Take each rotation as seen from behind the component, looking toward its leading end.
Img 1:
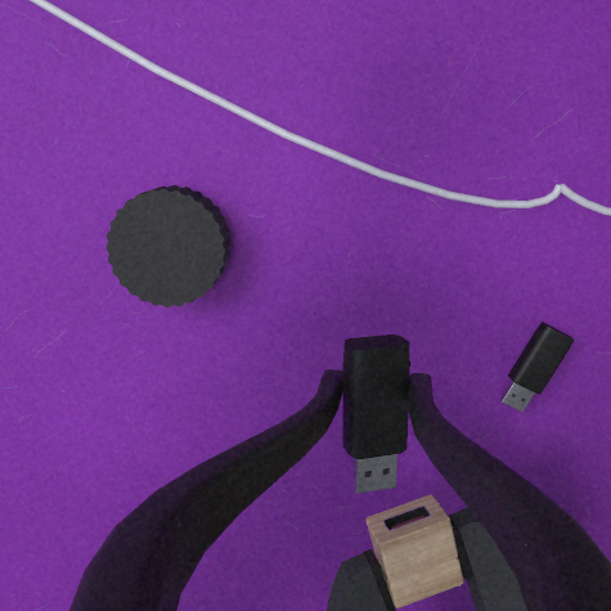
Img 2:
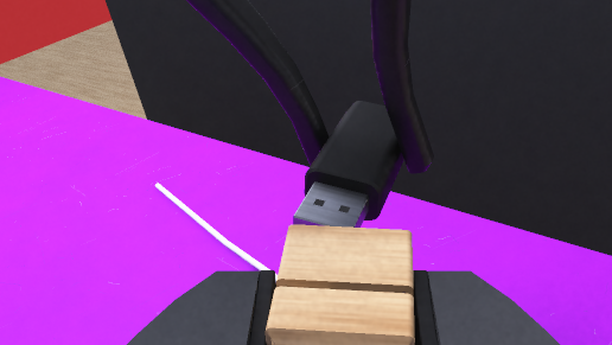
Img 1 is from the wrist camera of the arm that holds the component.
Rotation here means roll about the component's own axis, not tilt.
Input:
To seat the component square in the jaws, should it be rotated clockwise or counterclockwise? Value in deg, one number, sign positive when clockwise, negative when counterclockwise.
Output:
24
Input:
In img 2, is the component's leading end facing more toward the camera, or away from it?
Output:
Toward
